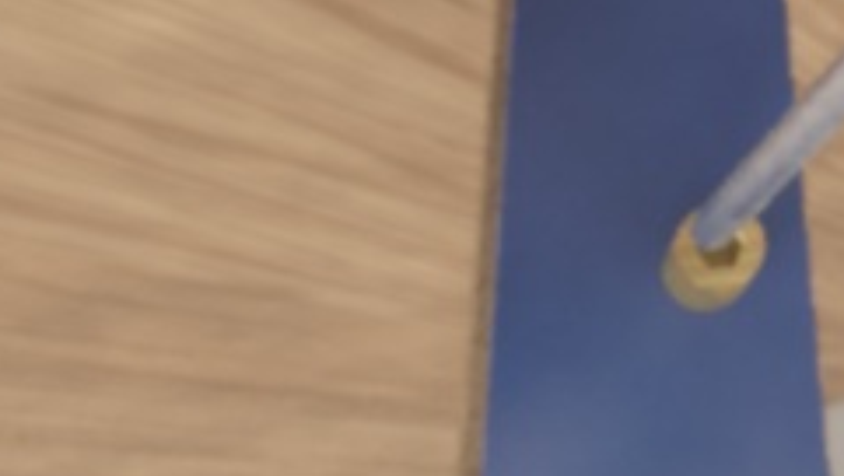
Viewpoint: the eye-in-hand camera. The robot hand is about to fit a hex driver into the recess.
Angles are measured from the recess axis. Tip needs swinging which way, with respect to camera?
Away from the camera.

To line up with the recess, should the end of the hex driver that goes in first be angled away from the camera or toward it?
away

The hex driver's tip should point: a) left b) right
b

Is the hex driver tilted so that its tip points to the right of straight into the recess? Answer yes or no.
no

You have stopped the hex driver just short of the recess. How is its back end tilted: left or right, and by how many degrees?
Right, 7°

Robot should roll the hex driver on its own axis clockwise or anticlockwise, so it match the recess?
clockwise

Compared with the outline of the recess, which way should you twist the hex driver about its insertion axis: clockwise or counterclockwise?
Twist it clockwise.

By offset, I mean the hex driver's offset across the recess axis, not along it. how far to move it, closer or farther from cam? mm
farther, 1.5 mm

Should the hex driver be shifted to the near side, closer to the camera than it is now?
No

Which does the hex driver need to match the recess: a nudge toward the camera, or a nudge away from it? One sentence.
It needs a nudge away from the camera.

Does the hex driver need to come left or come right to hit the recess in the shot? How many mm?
Right, 2.2 mm

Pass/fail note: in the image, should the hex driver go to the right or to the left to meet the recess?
To the right
